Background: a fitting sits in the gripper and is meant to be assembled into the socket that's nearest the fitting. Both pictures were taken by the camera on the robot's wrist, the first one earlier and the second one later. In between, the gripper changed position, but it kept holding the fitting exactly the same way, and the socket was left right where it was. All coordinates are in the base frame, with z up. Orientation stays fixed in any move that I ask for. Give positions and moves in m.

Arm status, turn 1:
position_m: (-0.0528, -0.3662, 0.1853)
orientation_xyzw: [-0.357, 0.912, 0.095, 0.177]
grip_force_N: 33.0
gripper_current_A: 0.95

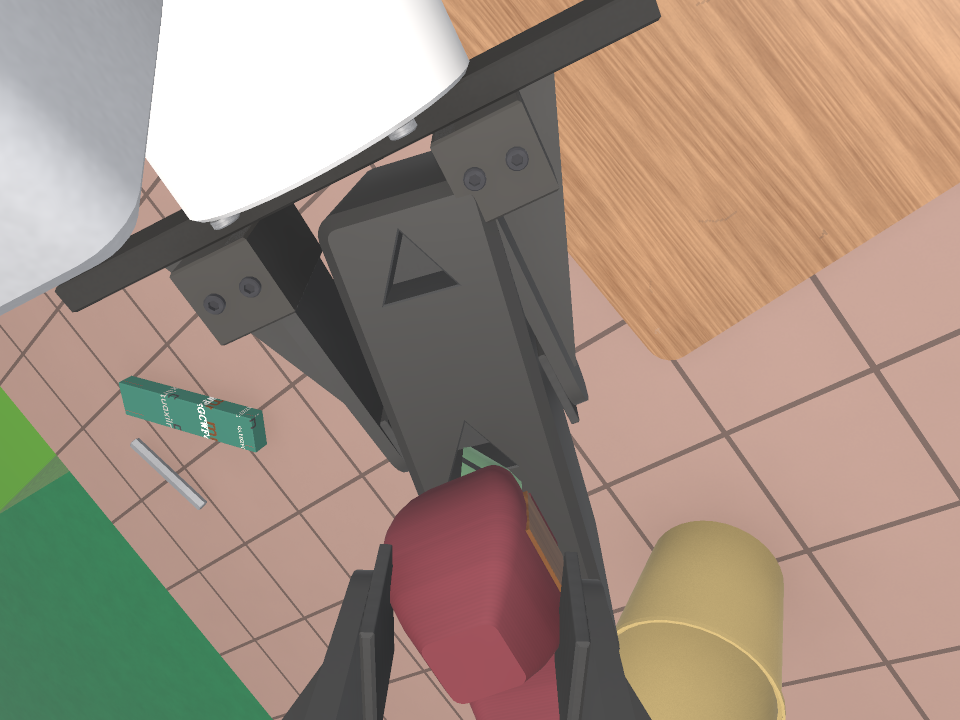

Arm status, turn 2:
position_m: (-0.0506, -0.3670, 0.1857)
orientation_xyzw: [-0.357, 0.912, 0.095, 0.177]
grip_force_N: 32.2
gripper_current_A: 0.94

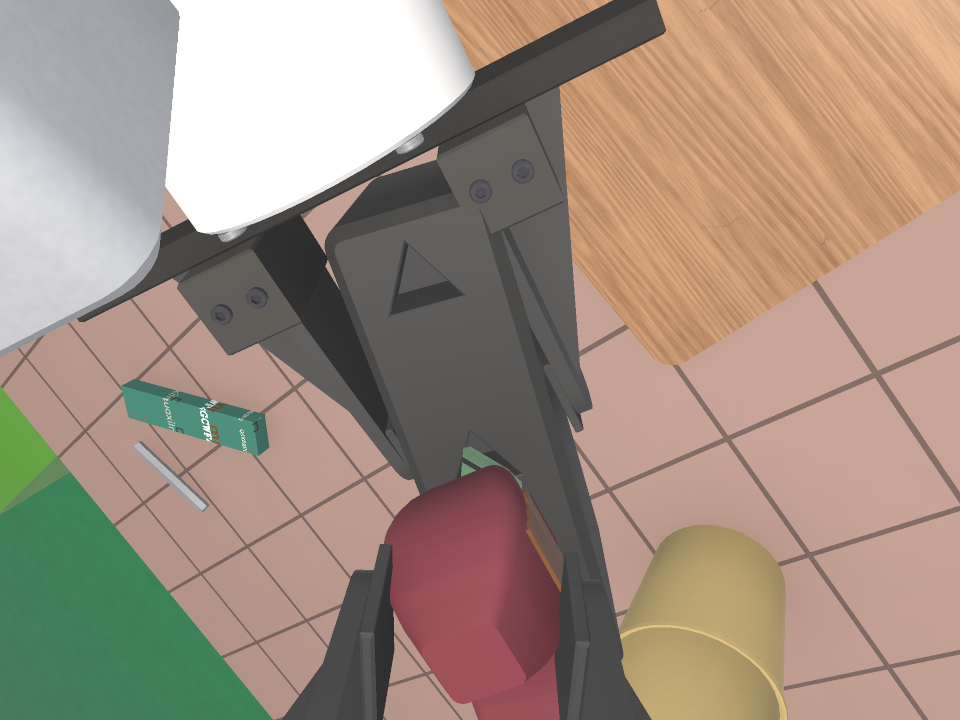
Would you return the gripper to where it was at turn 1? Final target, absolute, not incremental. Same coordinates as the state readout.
(-0.0528, -0.3662, 0.1853)
